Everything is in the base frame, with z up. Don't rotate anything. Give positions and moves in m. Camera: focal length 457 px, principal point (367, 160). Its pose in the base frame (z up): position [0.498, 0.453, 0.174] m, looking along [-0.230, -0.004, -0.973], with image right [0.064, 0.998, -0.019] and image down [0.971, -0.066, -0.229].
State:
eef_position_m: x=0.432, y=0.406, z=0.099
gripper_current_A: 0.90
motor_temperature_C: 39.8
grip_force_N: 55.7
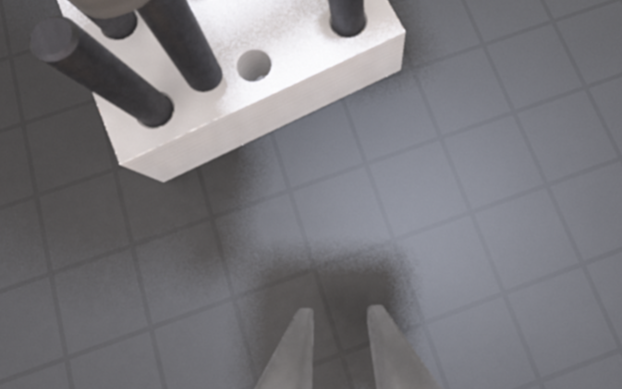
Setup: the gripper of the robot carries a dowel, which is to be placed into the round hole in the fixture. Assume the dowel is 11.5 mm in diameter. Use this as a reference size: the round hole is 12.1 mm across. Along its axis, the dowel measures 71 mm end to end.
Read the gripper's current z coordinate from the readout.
0.099
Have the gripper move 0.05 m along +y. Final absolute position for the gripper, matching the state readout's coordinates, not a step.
x=0.432, y=0.456, z=0.099
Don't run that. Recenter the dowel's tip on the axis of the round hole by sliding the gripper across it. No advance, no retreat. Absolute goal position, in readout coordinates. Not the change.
x=0.425, y=0.420, z=0.099
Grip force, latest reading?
55.7 N
